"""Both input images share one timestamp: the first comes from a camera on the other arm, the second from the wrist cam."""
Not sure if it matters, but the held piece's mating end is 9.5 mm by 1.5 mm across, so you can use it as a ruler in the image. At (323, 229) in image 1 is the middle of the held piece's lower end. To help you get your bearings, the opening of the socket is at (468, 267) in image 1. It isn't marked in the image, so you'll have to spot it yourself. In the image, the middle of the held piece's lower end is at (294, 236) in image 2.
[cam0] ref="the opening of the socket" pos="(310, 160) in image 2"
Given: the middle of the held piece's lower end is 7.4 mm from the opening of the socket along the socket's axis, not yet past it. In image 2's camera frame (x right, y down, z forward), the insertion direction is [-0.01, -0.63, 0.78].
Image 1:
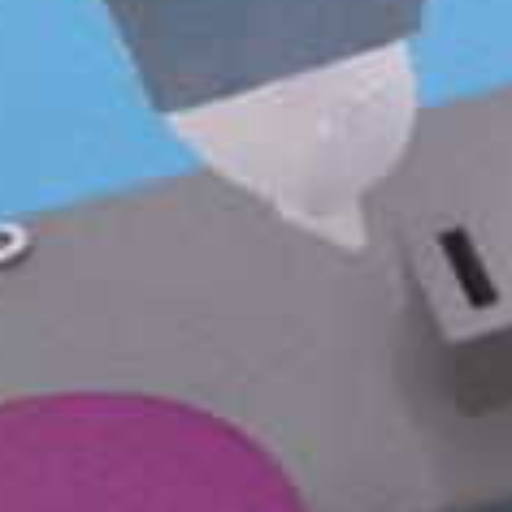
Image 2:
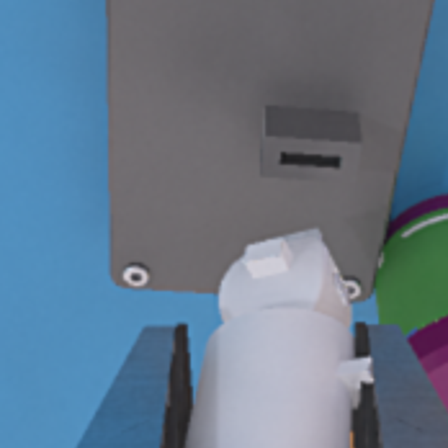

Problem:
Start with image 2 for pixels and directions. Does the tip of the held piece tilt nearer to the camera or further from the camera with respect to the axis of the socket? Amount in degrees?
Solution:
nearer, 1°
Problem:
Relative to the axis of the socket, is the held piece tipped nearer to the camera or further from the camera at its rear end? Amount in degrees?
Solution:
further, 1°
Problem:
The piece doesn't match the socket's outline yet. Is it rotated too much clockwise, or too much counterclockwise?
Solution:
It's rotated too much counterclockwise.
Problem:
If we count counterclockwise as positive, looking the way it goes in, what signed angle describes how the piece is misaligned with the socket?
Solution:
28°
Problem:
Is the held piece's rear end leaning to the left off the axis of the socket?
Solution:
yes
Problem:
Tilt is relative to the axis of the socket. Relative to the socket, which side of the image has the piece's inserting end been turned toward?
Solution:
Right
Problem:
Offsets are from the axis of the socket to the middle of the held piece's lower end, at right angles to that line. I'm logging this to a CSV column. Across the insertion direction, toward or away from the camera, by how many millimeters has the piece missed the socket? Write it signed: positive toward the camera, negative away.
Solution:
-11
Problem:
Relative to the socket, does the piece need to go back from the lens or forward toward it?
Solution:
Forward toward the lens, 11 mm.
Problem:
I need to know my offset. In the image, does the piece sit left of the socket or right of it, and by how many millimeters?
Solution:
Left of it, 3 mm
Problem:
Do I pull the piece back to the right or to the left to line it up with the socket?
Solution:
right
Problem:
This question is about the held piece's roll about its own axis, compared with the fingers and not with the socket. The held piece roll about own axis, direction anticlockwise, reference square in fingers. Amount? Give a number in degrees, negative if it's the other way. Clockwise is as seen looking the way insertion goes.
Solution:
23
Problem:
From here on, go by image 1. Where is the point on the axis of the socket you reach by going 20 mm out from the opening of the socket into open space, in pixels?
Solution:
(440, 90)
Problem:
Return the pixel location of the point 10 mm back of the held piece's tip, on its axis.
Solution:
(295, 133)
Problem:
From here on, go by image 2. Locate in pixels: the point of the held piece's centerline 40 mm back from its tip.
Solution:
(269, 422)
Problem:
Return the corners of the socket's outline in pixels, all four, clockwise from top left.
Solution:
(280, 152), (342, 156), (340, 168), (279, 164)
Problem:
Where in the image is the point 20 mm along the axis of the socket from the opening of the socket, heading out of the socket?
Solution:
(315, 235)
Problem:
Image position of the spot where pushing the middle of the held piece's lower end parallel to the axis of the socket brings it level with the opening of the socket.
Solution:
(294, 210)
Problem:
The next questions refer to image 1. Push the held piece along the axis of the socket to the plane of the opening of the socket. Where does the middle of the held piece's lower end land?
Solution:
(337, 291)
